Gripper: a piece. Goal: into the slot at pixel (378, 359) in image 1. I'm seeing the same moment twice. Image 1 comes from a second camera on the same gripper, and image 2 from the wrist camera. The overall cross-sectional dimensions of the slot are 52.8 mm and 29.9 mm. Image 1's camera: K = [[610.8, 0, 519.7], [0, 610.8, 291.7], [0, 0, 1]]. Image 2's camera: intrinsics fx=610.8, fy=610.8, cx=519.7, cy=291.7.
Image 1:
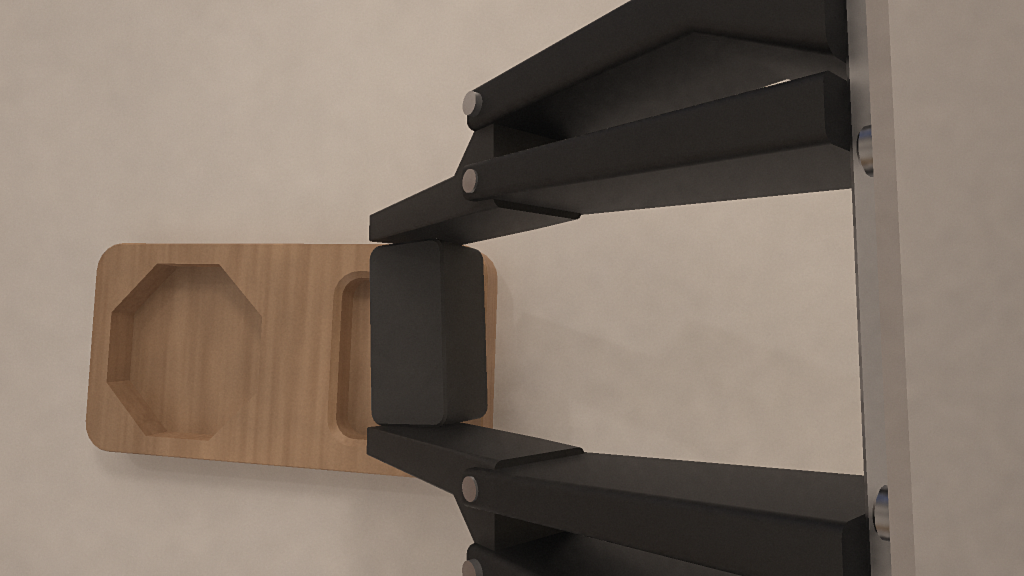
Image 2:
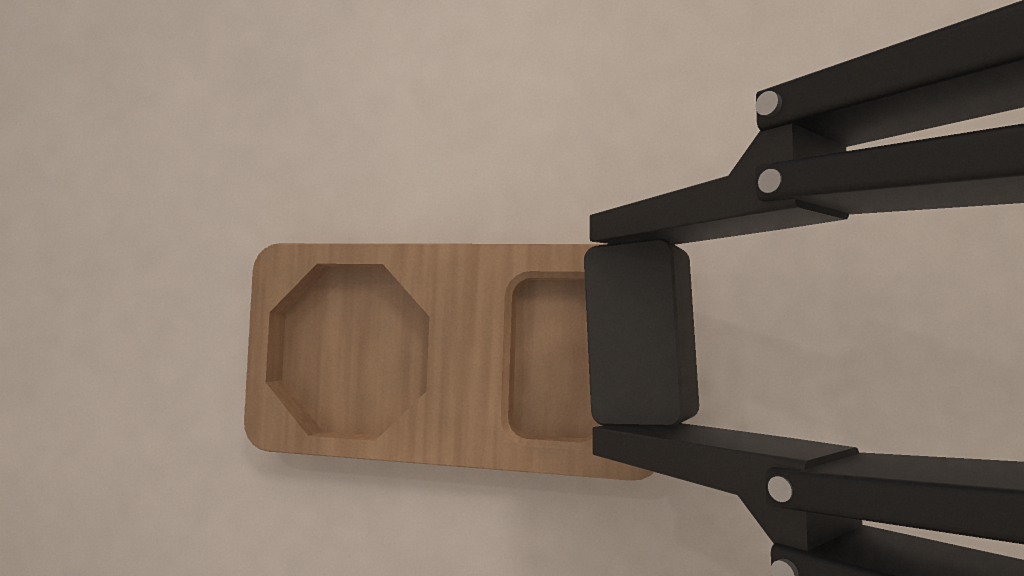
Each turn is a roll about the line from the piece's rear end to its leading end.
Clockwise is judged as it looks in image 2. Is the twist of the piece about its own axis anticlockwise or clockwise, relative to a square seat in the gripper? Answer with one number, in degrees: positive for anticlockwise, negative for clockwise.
2.5
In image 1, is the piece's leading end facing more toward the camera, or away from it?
away
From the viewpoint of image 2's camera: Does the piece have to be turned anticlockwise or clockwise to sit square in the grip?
clockwise
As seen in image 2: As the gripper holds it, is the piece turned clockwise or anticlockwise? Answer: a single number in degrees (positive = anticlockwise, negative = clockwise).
2.5
